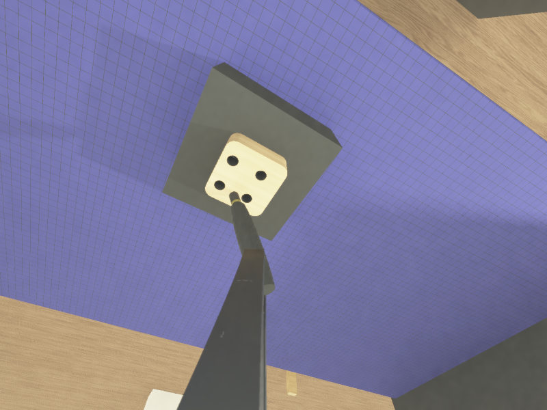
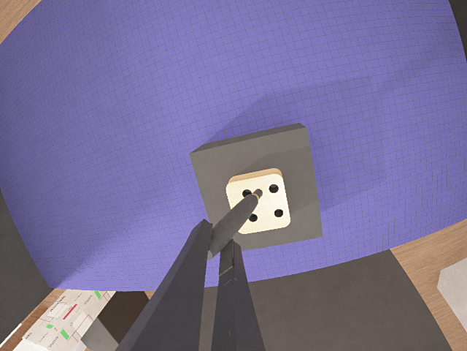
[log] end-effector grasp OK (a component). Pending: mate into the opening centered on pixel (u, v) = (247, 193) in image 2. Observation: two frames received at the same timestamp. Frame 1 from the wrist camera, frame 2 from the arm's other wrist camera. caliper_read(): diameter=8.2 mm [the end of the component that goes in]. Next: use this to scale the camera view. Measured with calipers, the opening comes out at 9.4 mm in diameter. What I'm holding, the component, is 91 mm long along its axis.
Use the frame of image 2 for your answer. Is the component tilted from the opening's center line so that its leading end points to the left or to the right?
right

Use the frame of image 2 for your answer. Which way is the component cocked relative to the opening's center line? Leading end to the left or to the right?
right

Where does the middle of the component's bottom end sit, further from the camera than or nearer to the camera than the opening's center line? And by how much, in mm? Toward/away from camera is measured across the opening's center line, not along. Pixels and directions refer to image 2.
5 mm nearer

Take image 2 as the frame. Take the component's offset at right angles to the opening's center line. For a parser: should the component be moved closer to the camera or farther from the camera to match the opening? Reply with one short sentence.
It should be moved farther from the camera.

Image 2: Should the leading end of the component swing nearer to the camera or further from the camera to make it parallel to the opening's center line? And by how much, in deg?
9 degrees further

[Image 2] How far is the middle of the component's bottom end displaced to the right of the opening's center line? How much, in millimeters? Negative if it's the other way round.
11

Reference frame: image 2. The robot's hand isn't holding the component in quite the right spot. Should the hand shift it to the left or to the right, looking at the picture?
It should shift it to the left.
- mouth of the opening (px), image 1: [246, 198]
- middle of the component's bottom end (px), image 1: [233, 195]
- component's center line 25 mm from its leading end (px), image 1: [240, 215]
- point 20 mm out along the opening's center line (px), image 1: [244, 211]
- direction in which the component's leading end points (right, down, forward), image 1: [-0.31, -0.64, 0.70]
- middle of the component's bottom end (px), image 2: [259, 192]
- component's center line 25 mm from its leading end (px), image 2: [247, 205]
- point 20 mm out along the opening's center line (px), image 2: [245, 202]
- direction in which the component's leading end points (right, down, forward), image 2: [0.46, -0.36, 0.81]
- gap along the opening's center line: 4 mm
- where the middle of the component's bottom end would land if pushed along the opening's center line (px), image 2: [259, 191]
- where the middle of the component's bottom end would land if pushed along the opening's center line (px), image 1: [234, 192]

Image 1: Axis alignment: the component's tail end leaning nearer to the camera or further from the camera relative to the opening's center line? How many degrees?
4 degrees further

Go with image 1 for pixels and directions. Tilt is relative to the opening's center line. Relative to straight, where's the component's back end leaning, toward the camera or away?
It's leaning away from the camera.
